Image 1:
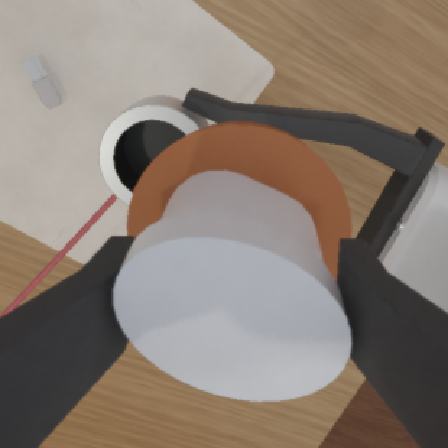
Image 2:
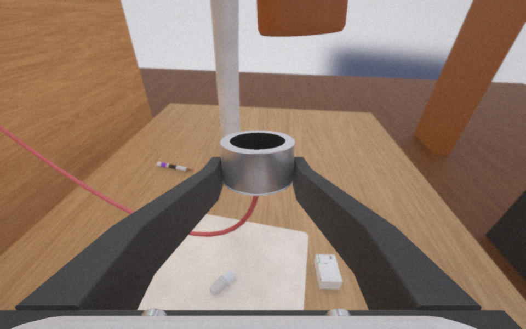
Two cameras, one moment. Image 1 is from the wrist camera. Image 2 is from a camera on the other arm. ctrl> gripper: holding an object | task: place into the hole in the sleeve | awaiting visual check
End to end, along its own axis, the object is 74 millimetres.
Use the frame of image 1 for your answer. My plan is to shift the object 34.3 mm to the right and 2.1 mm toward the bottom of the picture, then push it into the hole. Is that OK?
Not yet. That move goes the wrong way. Tilt the object's tail end 2.4° toward the top of the picture, pivoting on its tip. Shift the object 34.3 mm to the left and 2.1 mm toward the bottom of the picture. Then guide it straight in.
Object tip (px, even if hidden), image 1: x=242, y=194
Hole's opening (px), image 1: x=155, y=161
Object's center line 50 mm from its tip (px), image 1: x=238, y=268
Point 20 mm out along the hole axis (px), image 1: x=146, y=175
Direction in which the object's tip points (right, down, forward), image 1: [-0.03, -0.39, 0.92]
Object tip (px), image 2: x=300, y=32
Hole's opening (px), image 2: x=257, y=140
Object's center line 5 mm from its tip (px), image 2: x=300, y=16
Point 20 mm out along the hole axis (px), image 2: x=257, y=104
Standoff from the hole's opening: 50.7 mm
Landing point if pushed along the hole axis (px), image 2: x=293, y=160
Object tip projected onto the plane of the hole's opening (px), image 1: x=244, y=155
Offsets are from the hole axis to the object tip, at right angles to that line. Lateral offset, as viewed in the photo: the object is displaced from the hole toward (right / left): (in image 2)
Right
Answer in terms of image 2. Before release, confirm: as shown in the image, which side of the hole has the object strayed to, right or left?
Right
